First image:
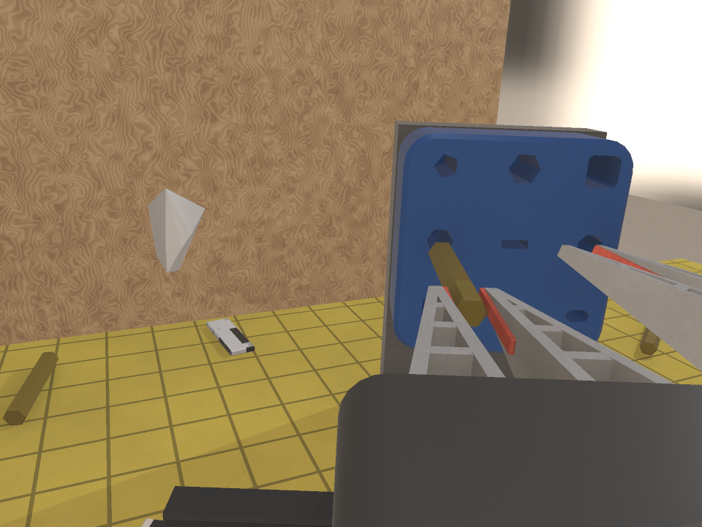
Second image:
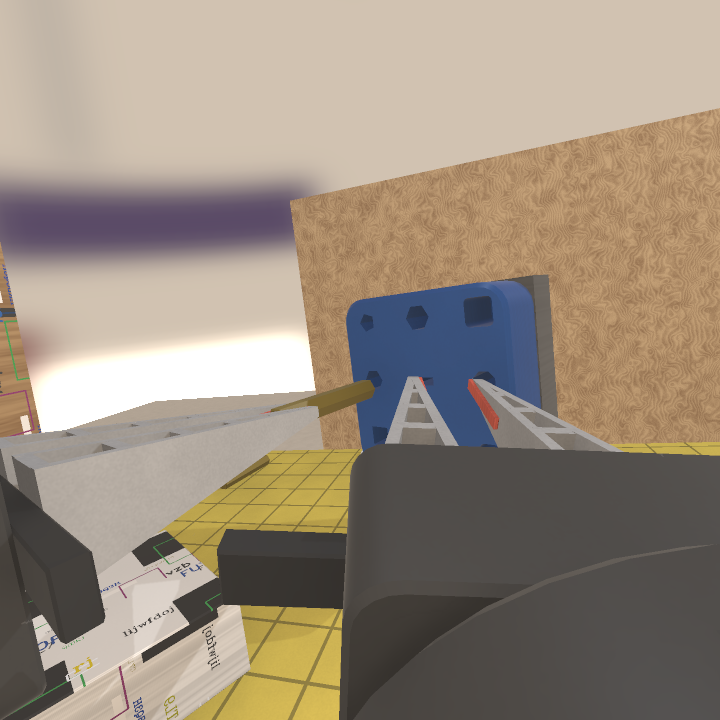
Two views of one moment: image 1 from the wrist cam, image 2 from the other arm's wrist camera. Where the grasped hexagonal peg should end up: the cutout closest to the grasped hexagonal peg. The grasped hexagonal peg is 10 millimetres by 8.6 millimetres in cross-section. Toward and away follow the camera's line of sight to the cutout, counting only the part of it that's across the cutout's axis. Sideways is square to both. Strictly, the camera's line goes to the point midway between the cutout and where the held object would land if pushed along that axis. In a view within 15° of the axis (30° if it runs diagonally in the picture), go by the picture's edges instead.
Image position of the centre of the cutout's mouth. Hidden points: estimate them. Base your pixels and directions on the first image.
(439, 241)
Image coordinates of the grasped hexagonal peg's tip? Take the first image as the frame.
(440, 252)
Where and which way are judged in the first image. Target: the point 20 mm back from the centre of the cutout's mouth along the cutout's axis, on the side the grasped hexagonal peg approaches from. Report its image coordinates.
(448, 257)
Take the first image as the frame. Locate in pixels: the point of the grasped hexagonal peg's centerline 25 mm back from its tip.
(451, 274)
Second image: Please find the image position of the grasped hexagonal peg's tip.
(367, 388)
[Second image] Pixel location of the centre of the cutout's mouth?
(374, 380)
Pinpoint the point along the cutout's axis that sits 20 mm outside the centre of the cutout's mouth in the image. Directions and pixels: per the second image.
(347, 389)
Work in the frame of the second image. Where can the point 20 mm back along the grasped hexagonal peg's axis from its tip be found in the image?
(340, 398)
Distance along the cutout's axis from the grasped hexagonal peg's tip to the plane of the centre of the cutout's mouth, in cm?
0.52 cm
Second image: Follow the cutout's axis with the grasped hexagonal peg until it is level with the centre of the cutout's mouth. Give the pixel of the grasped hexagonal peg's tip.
(374, 386)
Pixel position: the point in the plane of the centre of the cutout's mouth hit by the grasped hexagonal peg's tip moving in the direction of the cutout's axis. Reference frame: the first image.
(438, 248)
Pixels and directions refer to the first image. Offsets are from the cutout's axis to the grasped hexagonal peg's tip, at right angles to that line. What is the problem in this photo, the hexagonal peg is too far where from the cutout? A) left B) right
A
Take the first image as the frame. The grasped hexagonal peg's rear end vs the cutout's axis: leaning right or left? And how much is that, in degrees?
0 deg
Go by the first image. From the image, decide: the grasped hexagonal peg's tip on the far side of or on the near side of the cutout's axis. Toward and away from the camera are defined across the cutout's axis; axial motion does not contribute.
Far side
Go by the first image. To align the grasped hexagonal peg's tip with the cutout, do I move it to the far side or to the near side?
Near side
